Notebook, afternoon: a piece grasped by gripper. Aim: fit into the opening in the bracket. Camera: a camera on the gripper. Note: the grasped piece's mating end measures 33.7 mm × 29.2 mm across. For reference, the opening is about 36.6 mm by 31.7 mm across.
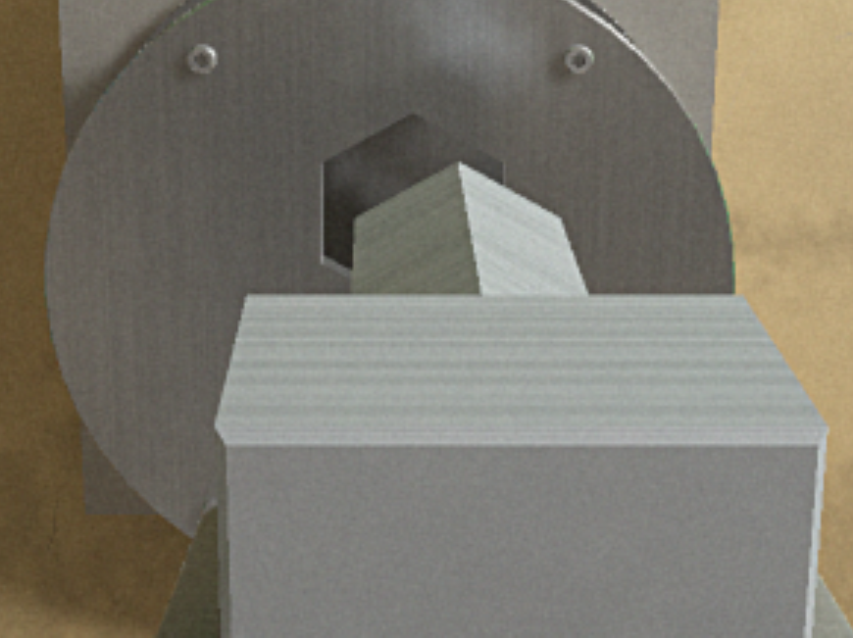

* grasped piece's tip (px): (456, 273)
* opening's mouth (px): (412, 213)
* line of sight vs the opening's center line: 23°
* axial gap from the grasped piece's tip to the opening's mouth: 33.7 mm
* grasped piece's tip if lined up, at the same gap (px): (418, 307)
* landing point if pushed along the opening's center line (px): (444, 185)
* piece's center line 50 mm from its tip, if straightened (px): (487, 494)
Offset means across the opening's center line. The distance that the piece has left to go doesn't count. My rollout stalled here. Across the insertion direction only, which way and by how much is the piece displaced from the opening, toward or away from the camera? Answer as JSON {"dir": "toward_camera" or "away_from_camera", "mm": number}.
{"dir": "toward_camera", "mm": 4.7}
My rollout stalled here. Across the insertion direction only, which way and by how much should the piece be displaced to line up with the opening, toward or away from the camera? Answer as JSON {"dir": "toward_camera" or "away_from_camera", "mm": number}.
{"dir": "away_from_camera", "mm": 4.7}
